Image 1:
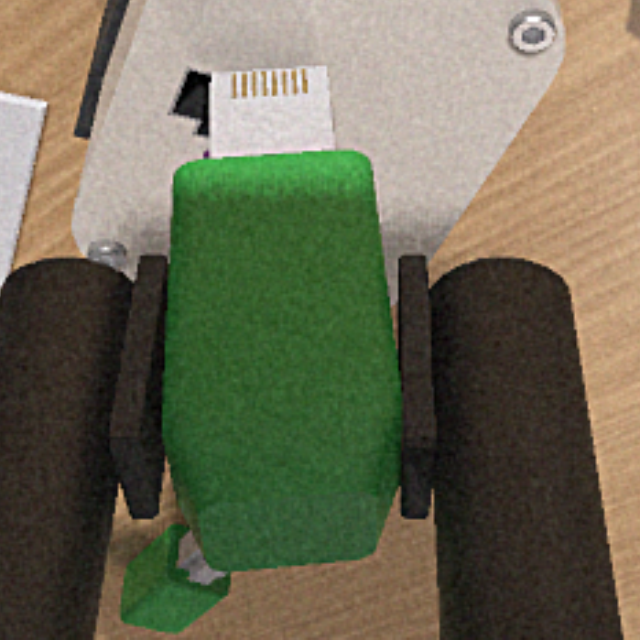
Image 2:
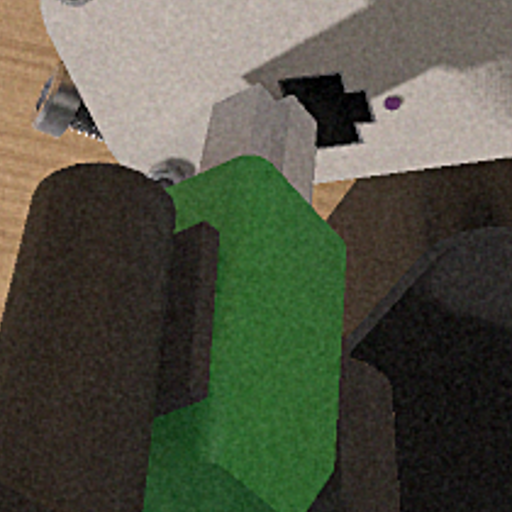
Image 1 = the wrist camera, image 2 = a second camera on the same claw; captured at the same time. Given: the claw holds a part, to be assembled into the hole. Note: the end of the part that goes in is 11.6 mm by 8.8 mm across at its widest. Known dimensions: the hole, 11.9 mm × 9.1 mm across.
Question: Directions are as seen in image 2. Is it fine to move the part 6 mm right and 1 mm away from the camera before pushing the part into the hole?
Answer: No. Swing the part's back end 3° right and 4° away from the camera, pivoting on its tip. Twist it 21° clockwise, as seen from its back end. Then make that move, and push it straight in.
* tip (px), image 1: x=270, y=91
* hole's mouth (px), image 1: x=234, y=105
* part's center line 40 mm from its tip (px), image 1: x=286, y=457
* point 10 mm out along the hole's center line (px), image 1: x=226, y=176
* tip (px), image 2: x=265, y=124
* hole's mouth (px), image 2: x=321, y=112
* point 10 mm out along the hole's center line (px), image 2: x=321, y=177
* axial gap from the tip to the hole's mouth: 3 mm
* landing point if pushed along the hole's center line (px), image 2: x=266, y=107
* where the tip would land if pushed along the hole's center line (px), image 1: x=271, y=72
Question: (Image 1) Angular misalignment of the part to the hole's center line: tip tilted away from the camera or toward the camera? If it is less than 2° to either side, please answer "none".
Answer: none
